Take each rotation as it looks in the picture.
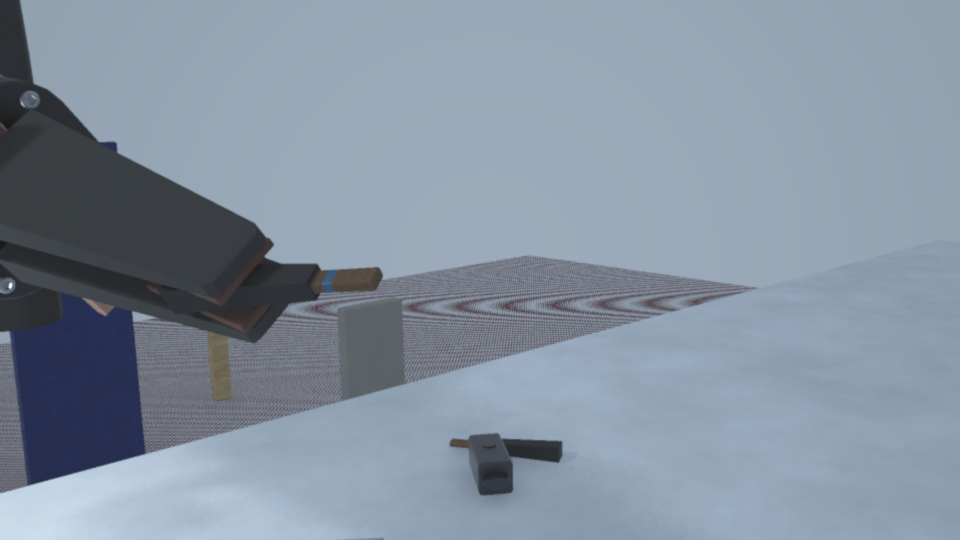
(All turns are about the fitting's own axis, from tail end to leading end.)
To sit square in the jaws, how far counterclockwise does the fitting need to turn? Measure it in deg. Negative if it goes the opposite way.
7
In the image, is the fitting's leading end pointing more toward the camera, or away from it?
toward
